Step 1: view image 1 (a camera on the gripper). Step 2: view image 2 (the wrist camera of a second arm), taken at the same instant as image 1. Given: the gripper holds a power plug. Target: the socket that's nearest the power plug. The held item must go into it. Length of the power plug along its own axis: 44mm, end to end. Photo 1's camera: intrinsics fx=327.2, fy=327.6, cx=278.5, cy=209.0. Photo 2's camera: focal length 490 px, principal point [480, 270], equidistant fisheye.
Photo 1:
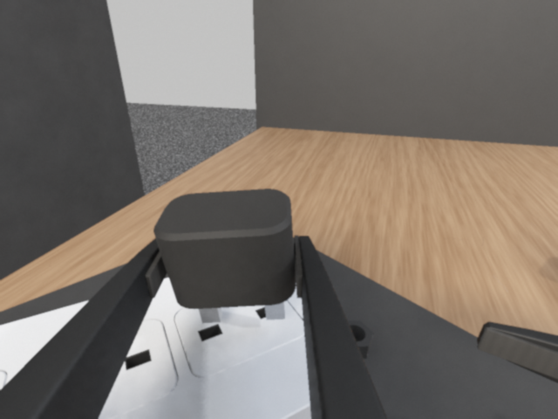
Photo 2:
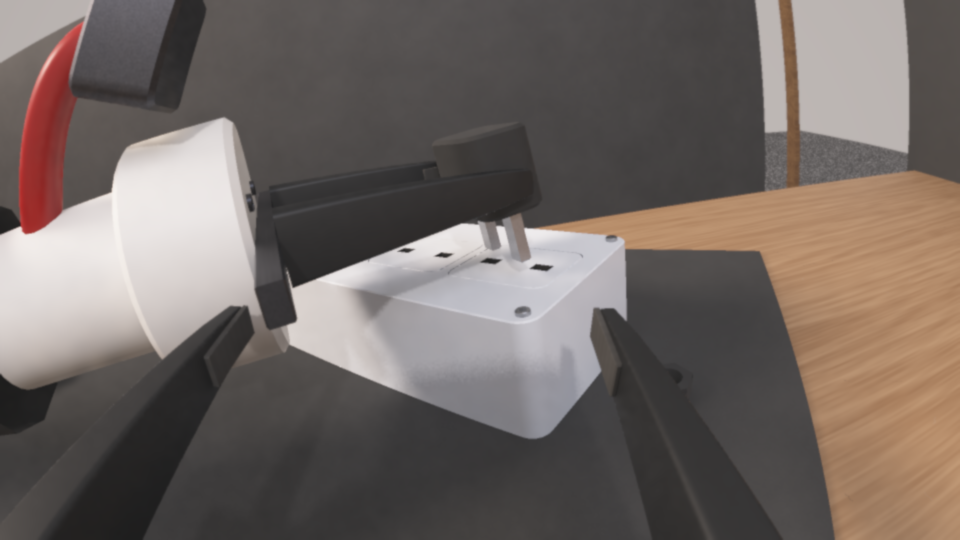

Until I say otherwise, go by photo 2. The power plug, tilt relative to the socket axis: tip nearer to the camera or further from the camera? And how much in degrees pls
Nearer, 1 deg
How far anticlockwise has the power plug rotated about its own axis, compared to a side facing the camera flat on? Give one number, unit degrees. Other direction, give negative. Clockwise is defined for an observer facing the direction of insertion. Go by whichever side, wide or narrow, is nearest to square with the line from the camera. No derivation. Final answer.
23
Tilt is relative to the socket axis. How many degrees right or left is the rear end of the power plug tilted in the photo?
7° left.
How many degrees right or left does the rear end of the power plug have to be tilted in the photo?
7° right.
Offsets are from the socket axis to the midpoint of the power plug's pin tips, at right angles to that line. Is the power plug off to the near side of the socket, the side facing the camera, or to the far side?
near
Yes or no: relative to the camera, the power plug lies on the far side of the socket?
No
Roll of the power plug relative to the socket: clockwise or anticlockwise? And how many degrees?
Clockwise, 28 deg
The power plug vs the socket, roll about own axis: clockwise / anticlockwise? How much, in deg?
Clockwise, 28 deg
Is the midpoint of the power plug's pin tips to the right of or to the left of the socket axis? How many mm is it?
Left, 2.5 mm
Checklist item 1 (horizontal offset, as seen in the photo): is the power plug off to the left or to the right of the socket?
Left
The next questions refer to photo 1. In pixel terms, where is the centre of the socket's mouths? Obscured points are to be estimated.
[239, 321]
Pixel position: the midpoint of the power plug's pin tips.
[244, 317]
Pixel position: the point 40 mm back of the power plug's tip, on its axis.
[226, 221]
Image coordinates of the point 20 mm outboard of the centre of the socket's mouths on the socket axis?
[236, 277]
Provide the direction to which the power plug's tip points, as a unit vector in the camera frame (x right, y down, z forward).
[0.07, 0.85, 0.52]
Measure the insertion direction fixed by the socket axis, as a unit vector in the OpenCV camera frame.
[0.00, 0.90, 0.44]
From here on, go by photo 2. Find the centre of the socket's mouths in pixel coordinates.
[515, 264]
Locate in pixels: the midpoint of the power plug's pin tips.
[507, 253]
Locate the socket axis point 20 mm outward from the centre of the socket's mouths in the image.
[508, 211]
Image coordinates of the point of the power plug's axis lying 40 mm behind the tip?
[477, 143]
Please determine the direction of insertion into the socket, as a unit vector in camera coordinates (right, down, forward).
[0.14, 0.92, 0.36]
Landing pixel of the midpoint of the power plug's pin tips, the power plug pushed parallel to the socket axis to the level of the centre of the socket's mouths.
[509, 268]
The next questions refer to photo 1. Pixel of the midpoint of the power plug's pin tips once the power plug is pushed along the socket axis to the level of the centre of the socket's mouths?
[245, 329]
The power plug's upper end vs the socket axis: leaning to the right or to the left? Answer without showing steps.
Left
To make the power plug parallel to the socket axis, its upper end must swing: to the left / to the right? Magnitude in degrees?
Right, 5 deg
